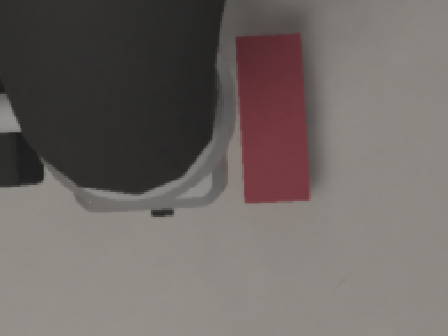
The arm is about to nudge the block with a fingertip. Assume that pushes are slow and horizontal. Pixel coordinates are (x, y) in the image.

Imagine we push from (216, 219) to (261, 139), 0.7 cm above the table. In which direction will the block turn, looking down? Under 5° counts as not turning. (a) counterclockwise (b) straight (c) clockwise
a
